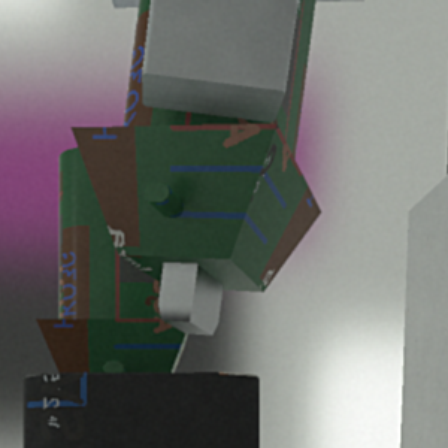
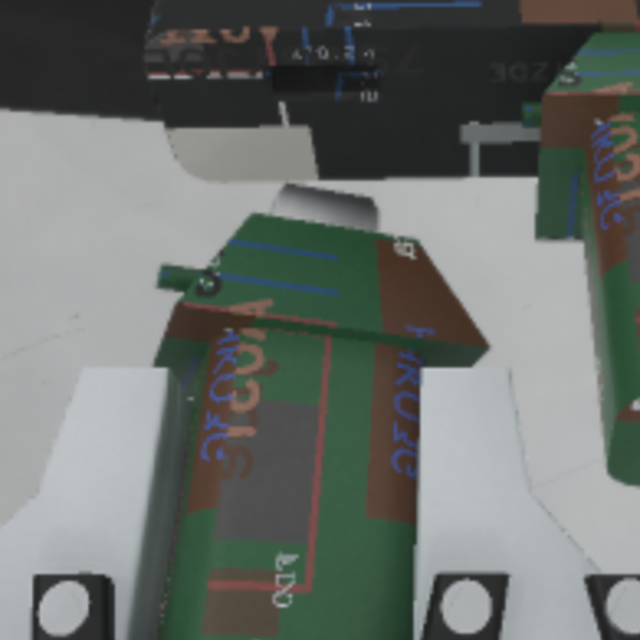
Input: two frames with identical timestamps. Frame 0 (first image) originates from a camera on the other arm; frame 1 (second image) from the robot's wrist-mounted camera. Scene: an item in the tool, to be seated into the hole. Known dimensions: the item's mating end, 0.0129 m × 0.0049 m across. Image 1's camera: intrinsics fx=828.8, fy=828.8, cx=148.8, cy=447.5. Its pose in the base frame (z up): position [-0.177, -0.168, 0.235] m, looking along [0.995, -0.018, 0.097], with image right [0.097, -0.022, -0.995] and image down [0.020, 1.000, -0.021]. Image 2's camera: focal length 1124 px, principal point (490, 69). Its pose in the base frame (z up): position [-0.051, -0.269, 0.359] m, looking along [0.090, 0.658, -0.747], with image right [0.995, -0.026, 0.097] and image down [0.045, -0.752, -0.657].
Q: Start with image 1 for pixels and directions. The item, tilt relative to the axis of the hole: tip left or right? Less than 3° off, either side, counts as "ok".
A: left
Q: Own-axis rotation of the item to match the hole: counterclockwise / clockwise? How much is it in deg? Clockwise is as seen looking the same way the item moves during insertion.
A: counterclockwise, 20°
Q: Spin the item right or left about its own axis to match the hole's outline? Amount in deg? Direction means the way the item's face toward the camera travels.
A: right, 20°
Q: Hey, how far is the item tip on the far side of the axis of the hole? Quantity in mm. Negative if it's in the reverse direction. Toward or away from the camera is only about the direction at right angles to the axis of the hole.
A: -1
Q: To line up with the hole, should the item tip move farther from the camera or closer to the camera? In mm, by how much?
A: farther, 1 mm
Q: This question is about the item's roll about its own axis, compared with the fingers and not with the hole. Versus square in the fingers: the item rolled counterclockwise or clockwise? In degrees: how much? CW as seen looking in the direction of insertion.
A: clockwise, 20°
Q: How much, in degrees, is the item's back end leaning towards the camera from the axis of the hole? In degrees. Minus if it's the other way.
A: 1
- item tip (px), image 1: (187, 327)
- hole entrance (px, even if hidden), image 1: (106, 388)
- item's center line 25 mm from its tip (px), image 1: (210, 155)
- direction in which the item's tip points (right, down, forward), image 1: [-0.13, 0.99, 0.00]
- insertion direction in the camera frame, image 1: [0.00, 1.00, -0.02]
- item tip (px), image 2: (325, 197)
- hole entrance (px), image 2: (324, 83)
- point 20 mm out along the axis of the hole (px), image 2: (311, 217)
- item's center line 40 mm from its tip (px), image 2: (294, 535)
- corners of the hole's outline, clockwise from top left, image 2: (267, 70), (376, 67), (379, 95), (273, 97)
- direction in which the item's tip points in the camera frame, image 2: [0.00, -0.82, 0.57]
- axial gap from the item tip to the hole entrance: 9 mm
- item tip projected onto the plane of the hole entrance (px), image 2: (330, 143)
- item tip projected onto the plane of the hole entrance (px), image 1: (188, 388)
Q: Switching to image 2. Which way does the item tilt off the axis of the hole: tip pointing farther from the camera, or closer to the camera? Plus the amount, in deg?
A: closer, 8°
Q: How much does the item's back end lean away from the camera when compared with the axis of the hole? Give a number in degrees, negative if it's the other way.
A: 8
